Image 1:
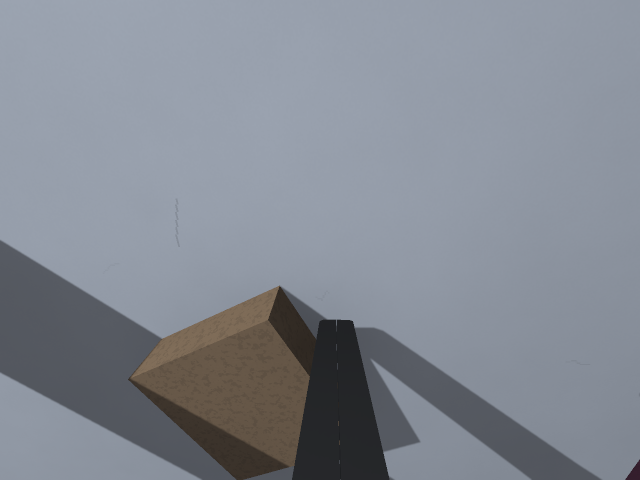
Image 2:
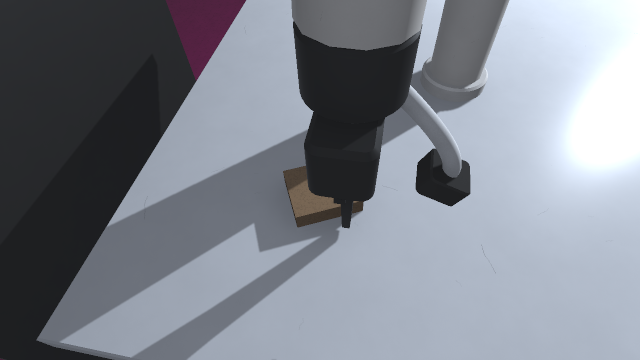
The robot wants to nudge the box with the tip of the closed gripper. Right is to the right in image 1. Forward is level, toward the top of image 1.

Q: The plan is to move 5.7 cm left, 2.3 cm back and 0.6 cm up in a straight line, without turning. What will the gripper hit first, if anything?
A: The box
